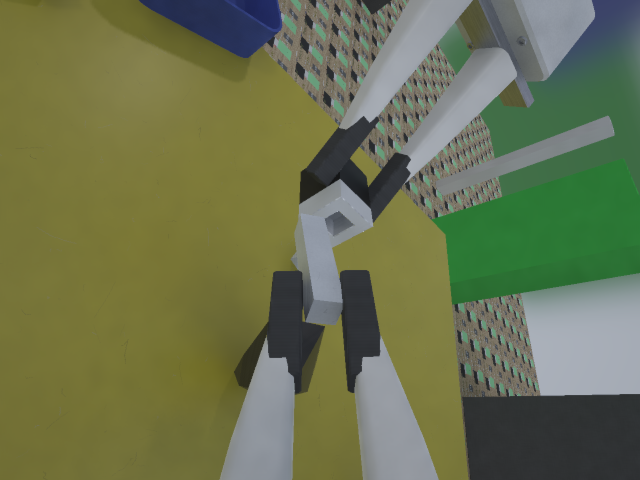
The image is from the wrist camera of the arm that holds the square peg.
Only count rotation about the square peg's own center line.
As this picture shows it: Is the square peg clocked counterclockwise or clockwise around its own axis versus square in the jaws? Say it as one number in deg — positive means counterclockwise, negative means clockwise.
-16
